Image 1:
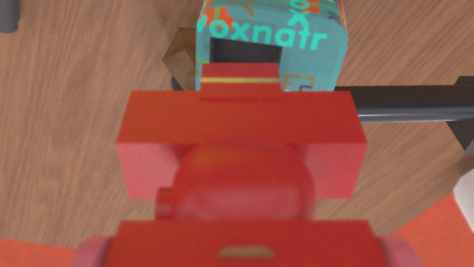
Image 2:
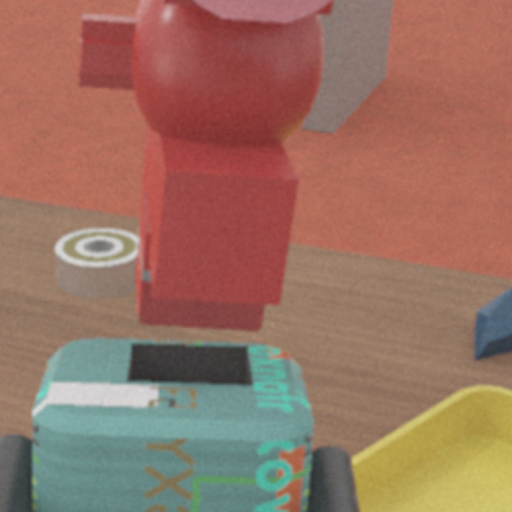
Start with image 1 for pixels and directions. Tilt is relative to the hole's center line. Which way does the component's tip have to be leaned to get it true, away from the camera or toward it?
Toward
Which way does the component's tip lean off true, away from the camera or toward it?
Away
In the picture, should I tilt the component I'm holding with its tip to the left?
No
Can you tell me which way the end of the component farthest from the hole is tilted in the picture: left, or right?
Right
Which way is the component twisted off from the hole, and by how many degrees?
Counterclockwise, 4°
